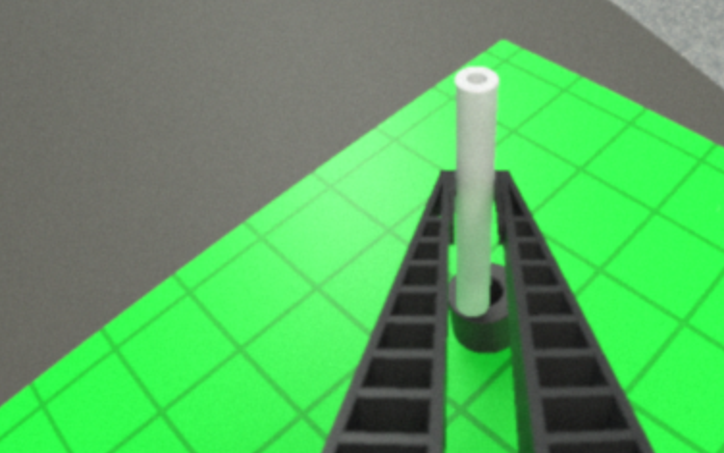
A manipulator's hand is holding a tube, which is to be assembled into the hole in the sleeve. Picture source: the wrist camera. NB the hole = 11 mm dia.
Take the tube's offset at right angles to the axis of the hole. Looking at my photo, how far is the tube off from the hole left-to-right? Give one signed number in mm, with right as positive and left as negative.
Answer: -4.0 mm
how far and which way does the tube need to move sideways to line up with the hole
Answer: 4.0 mm right
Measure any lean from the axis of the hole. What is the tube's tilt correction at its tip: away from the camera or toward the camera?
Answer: The tip needs 3° away from the camera.
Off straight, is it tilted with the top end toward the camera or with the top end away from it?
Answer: Top away
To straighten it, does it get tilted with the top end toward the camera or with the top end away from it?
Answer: Top toward
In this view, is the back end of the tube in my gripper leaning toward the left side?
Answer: No
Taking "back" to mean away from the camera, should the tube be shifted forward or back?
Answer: back
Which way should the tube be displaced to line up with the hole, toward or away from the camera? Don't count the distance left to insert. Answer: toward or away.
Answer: away
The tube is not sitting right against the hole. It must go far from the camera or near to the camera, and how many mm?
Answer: Far from the camera, by 6.8 mm.
